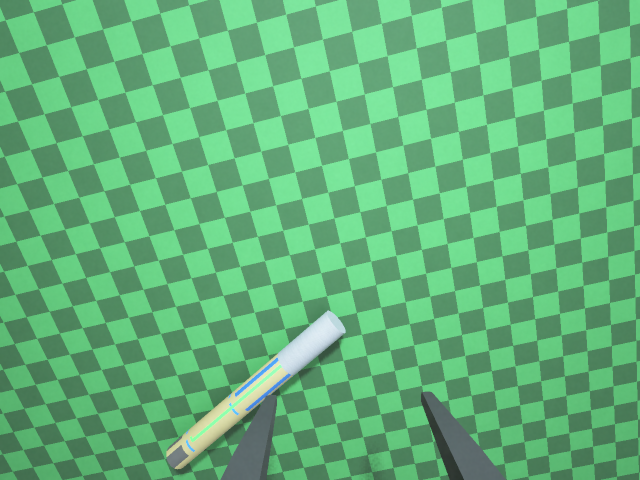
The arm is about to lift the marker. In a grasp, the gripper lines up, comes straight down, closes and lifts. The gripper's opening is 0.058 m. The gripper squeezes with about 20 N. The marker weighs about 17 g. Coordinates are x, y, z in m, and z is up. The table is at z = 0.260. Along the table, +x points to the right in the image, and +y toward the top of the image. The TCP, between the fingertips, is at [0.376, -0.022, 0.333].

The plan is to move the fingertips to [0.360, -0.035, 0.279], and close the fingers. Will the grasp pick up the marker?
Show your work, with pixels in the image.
Open fingertips: [260, 353] and [364, 350]
Their height above the table: 0.019 m
Way in: clear.
Between the pads: nothing. They close 0.003 m short of it.
Answer: No.
